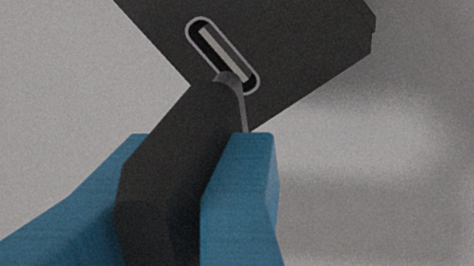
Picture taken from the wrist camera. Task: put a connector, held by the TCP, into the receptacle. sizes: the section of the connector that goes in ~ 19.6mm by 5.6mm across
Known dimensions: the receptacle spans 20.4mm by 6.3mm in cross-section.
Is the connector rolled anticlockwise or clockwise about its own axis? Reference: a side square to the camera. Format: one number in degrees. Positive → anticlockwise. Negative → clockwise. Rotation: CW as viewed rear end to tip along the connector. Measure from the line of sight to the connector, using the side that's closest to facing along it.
35
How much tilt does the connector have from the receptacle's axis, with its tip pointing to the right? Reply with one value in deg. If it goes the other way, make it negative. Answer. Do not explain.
1
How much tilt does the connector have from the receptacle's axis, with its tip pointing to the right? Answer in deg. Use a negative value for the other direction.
1
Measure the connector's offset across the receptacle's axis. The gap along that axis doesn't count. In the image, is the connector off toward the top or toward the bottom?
Bottom
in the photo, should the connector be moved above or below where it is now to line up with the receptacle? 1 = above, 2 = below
1
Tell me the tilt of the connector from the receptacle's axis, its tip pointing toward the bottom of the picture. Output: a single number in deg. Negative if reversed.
0
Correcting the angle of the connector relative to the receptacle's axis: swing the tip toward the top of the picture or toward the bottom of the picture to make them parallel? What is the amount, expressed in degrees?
0°
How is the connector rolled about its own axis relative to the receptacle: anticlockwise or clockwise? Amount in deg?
34° clockwise
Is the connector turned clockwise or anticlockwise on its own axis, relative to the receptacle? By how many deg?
34° clockwise
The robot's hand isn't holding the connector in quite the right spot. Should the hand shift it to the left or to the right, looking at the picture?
It should shift it to the left.
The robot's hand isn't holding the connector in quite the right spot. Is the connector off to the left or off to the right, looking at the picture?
It's off to the right.
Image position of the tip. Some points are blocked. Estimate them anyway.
(233, 113)
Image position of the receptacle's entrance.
(223, 56)
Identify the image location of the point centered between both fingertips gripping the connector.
(205, 163)
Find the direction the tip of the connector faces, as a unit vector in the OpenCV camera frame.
[0.12, -0.39, 0.91]
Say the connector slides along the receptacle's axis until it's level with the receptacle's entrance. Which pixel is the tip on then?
(248, 87)
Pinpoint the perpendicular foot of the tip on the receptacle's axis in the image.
(205, 80)
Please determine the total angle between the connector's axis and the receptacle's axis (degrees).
1
